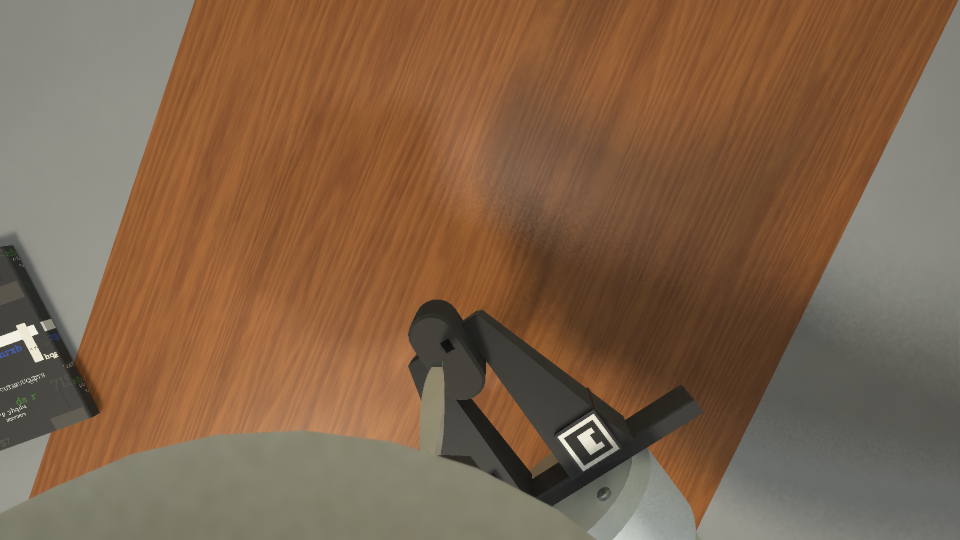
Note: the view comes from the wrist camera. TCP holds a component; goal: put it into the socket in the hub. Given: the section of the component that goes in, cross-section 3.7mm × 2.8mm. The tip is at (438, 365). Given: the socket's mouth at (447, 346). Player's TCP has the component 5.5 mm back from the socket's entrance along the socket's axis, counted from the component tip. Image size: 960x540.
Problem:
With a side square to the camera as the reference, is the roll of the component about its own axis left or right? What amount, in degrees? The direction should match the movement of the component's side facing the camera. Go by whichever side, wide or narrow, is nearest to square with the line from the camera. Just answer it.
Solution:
6 degrees left

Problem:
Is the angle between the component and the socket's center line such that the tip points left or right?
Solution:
Left

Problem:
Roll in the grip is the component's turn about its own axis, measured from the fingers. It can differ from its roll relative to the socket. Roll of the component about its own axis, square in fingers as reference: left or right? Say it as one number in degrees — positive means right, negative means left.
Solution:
0

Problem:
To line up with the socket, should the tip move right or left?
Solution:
Right

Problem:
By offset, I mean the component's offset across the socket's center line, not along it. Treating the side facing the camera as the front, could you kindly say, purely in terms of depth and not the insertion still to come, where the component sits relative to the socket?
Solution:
Behind it

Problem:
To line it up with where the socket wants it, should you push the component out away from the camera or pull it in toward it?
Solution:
Pull in

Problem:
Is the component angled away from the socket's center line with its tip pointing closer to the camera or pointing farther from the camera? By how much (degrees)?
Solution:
3 degrees closer

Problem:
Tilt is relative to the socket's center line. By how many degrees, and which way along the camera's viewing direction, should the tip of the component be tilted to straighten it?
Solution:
3° away from the camera

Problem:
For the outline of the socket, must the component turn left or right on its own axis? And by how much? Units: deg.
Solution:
33 degrees left

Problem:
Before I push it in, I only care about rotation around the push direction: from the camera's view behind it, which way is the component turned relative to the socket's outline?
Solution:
Clockwise

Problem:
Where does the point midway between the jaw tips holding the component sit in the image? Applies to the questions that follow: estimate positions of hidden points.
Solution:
(428, 474)

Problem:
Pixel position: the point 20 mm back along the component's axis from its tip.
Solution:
(434, 400)

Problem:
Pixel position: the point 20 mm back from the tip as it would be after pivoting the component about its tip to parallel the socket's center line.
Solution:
(430, 396)

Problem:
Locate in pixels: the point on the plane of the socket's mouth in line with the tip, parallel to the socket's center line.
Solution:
(440, 357)
